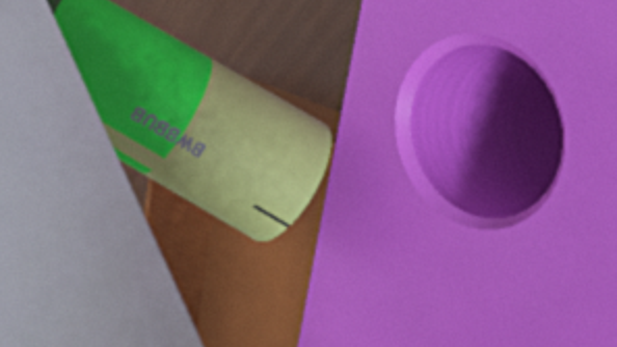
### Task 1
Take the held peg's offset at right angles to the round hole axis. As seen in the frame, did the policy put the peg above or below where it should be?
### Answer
Below
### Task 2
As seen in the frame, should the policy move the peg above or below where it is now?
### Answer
Above
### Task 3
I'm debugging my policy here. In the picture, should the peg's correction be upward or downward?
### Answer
Upward
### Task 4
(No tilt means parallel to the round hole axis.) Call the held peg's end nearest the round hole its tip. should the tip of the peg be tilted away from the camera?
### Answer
yes
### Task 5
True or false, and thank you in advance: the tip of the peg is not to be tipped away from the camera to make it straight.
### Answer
False
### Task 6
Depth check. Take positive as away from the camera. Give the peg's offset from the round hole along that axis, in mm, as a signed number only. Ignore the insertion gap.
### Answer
+28.9
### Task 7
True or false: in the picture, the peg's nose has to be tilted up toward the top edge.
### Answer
True
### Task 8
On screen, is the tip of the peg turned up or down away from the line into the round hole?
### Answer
down
